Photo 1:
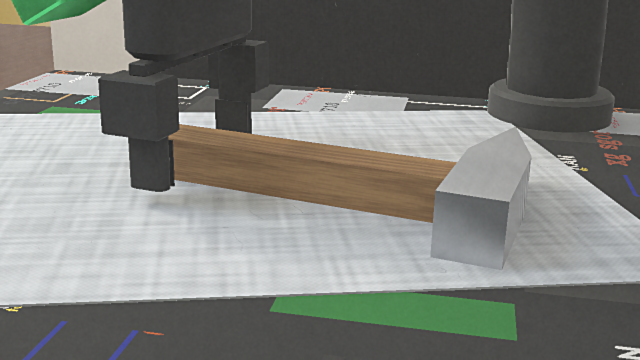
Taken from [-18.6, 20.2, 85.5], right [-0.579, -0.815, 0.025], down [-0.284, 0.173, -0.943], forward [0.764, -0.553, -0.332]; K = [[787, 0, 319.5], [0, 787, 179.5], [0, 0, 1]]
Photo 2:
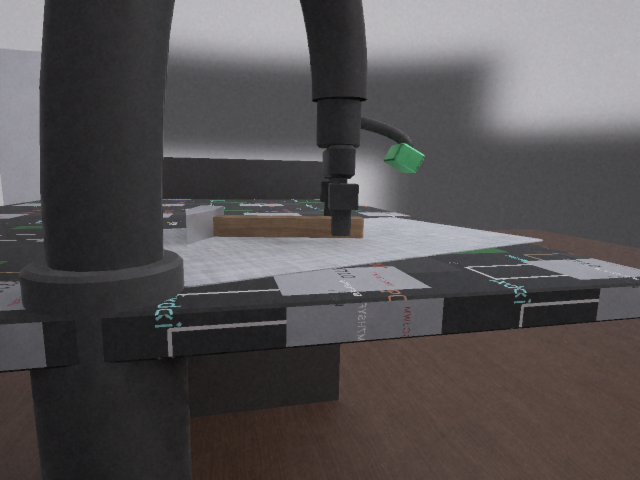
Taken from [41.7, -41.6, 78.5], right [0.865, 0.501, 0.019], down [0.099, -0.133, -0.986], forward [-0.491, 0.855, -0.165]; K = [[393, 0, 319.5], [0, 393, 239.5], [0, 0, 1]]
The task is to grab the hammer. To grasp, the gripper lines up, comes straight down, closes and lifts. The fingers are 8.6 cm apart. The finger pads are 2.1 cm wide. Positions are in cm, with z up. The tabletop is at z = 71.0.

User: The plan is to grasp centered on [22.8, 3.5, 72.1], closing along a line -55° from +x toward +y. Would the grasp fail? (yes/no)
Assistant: yes
